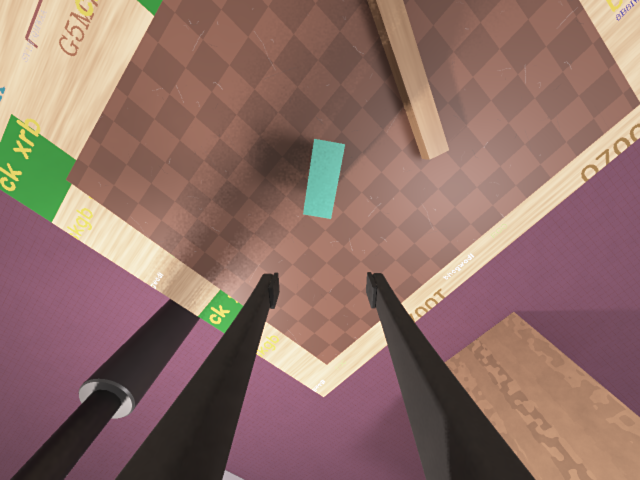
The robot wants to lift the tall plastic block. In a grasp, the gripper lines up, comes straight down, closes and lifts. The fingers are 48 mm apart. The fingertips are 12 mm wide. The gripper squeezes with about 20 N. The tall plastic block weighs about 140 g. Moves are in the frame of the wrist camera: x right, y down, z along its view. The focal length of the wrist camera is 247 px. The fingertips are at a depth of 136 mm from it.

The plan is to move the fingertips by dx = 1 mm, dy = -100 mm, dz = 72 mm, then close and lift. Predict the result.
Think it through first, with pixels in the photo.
Open fingertips: [294, 149] and [351, 148]
Their height above the table: 88 mm
Way in: clear.
The fingers overlap it by 28 mm from their tips.
Width at the pads: 24 mm
Once gripped, the pads press on it head-on.
Weight: about 140 g
Center of mass: [322, 174], 25 mm horizontally from the middle of where it's gripped
The pads can hold that.
Answer: It's held firmly, and lifts cleanly.

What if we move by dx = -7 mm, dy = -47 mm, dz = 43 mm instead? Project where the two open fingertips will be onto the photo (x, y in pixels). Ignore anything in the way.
[278, 208] and [344, 207]

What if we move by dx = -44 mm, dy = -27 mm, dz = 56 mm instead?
[234, 234] and [295, 234]

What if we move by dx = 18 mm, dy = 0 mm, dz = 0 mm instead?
[312, 282] and [399, 281]

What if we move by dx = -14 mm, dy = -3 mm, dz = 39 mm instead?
[268, 268] and [336, 268]
